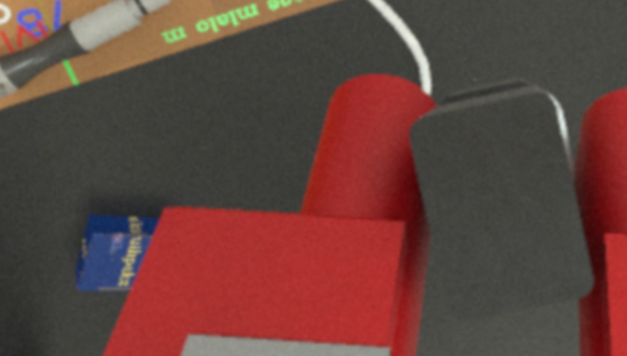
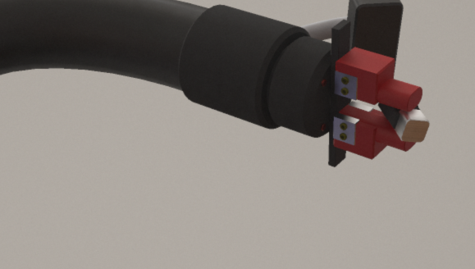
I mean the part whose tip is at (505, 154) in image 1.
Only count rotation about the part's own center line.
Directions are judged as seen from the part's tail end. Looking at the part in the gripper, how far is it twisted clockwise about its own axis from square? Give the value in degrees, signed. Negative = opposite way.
-15
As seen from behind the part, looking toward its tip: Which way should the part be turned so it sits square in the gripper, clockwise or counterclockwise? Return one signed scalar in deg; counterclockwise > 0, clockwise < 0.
-15
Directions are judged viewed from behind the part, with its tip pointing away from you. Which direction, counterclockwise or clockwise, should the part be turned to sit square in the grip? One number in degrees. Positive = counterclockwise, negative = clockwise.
-15
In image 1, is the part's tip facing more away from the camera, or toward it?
Away
